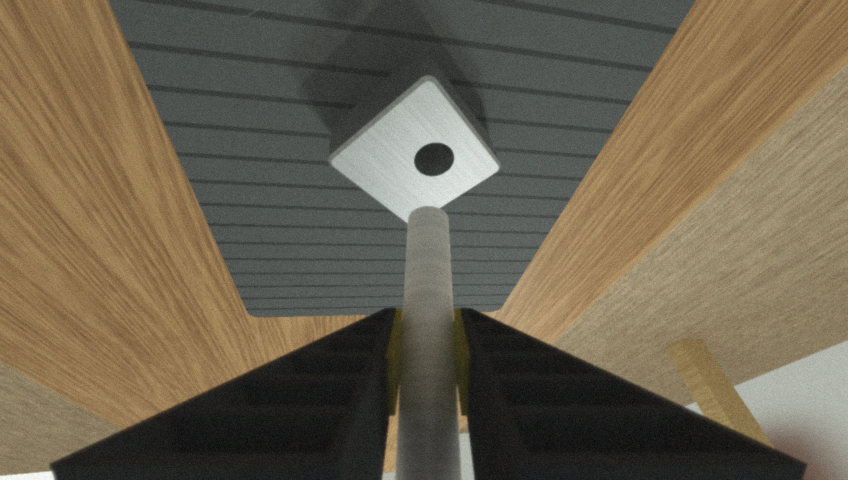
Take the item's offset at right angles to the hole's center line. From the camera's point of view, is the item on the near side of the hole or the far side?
The near side.
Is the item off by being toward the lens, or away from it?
Toward the lens, 1.6 mm.
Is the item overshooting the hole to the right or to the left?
left
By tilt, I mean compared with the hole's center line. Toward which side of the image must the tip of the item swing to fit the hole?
Left
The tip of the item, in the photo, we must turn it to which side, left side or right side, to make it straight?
left
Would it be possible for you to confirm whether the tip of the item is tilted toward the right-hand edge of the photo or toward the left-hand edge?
It is tilted toward the right-hand edge.
